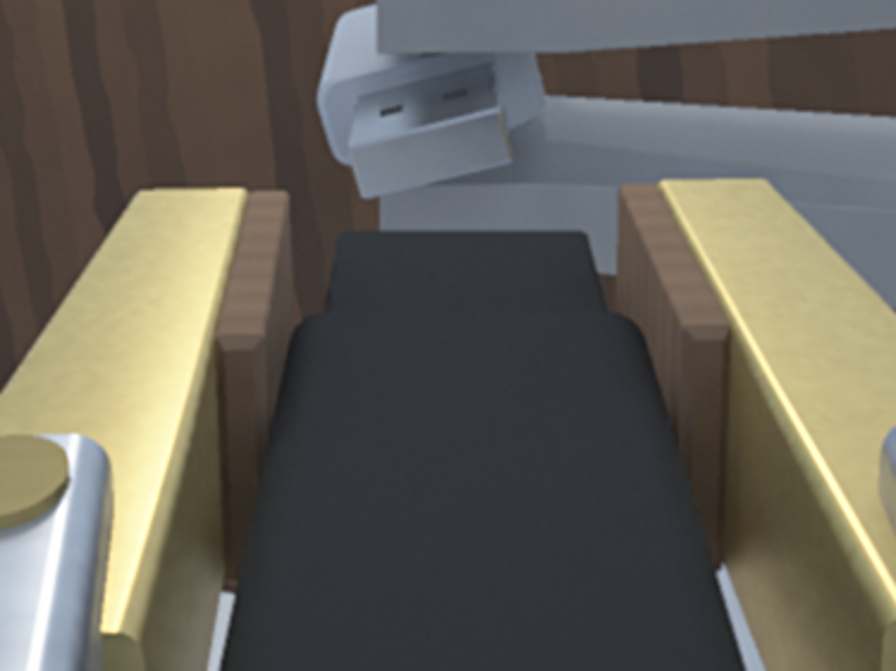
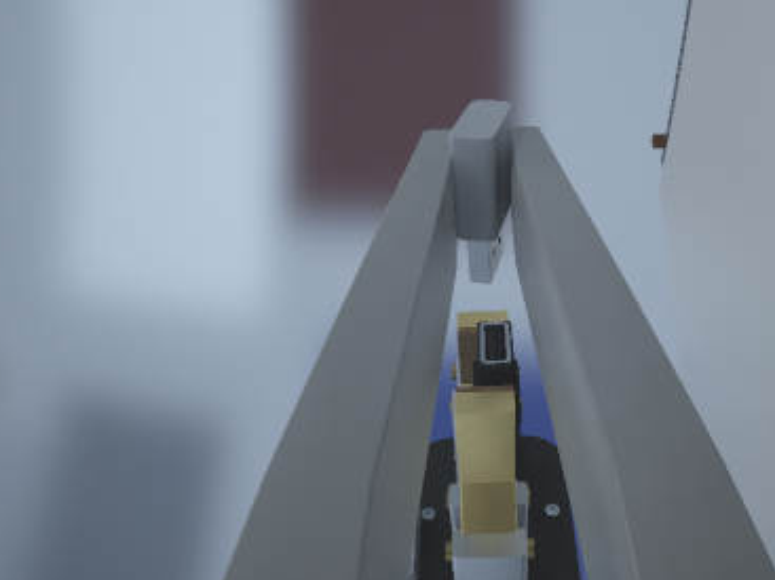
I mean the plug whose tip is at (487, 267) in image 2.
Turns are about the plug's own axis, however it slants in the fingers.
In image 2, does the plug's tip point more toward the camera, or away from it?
Away
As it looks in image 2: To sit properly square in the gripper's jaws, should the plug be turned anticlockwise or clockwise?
Anticlockwise
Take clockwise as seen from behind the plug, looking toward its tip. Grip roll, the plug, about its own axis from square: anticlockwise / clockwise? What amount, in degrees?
15° clockwise
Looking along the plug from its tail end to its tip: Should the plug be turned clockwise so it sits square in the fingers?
No
